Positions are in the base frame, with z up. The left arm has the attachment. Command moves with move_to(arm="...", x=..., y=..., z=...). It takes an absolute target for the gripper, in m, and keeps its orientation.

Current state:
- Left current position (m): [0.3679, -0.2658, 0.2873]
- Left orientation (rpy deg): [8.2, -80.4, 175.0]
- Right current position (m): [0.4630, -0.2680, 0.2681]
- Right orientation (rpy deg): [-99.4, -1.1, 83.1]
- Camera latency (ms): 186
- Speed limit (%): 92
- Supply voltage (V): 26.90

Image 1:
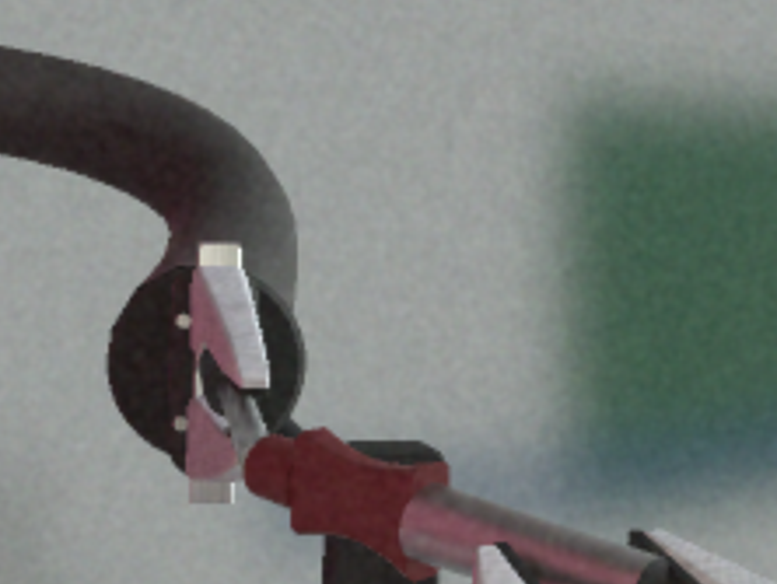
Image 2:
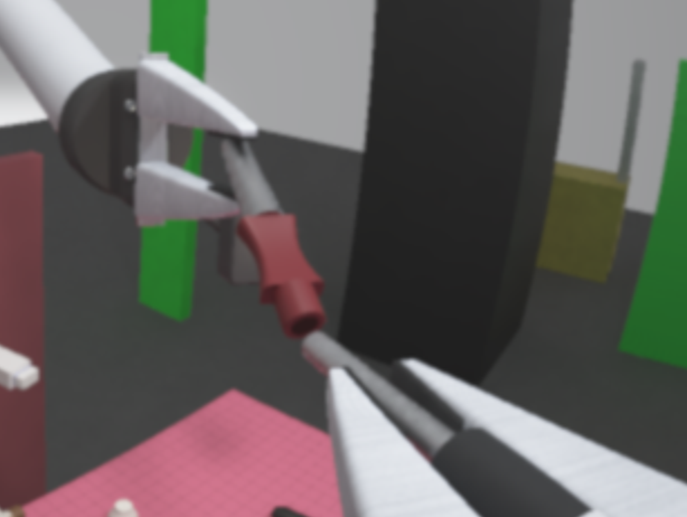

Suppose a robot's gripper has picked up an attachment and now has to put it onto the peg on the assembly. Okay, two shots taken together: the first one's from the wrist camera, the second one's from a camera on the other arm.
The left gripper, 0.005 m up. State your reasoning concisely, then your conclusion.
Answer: Now at [0.3679, -0.2658, 0.2873]
Move by [0.0000, 0.0000, 0.0050]
x: 0.3679 + 0.0000 = 0.3679
y: -0.2658 + 0.0000 = -0.2658
z: 0.2873 + 0.0050 = 0.2923
Answer: move_to(arm="left", x=0.3679, y=-0.2658, z=0.2923)
